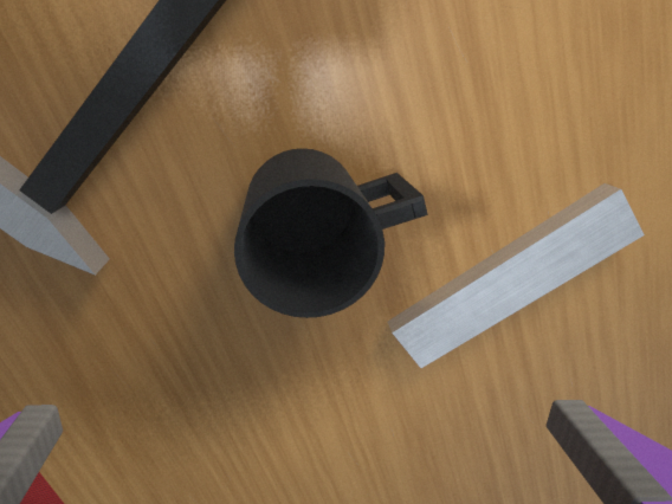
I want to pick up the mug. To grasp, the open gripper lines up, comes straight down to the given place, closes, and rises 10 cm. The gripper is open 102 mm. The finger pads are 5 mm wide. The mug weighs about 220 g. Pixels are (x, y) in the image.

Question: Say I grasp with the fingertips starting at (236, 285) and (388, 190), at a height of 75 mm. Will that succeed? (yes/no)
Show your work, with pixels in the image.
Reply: Way in: clear.
The fingers overlap it by 15 mm from their tips.
Width at the pads: 79 mm
Once gripped, the pads press on it head-on.
Weight: about 220 g
Center of mass: (313, 218), 5 mm horizontally from the middle of where it's gripped
The pads can hold that.
Answer: yes
